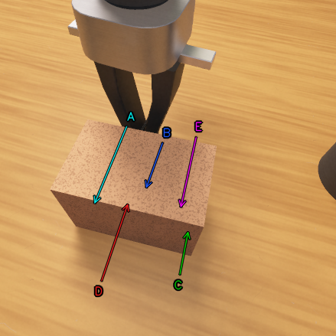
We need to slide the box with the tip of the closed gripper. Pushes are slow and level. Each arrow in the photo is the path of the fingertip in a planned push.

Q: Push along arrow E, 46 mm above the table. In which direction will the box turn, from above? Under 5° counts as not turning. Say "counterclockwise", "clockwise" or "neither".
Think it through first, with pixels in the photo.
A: The push goes from (196, 137) to (181, 206).
In the photo, it goes mostly down.
The center of mass is at (140, 189). Projected to the push's height, it's at (139, 180).
The push's line passes right of the center of mass.
Pushing down, right of the center of mass, turns it clockwise.
Answer: clockwise
